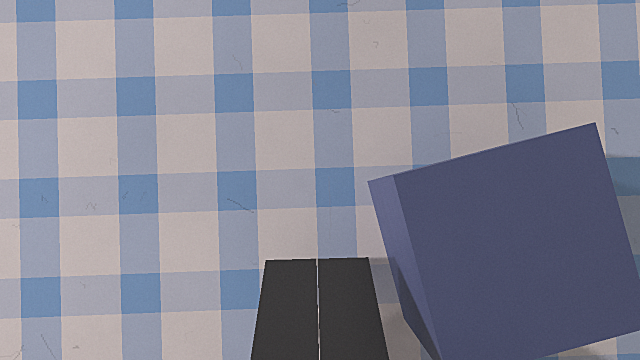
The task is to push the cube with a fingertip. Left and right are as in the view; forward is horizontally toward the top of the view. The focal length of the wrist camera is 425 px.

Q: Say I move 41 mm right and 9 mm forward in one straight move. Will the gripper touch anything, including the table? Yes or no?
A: Yes
